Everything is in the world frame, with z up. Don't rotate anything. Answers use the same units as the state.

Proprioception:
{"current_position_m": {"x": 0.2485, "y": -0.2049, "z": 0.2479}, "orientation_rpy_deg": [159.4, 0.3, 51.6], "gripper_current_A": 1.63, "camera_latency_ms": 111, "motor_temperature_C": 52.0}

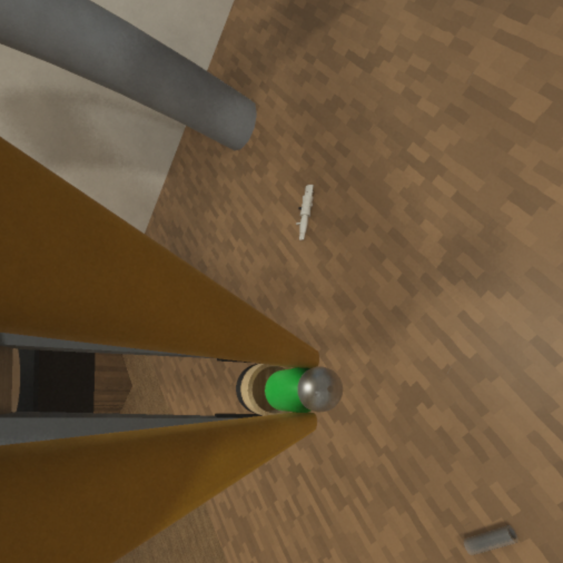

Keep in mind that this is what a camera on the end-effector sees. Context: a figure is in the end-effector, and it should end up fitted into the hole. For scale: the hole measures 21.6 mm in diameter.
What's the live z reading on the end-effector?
0.2479

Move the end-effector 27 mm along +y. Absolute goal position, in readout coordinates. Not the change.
{"x": 0.2485, "y": -0.1779, "z": 0.2479}
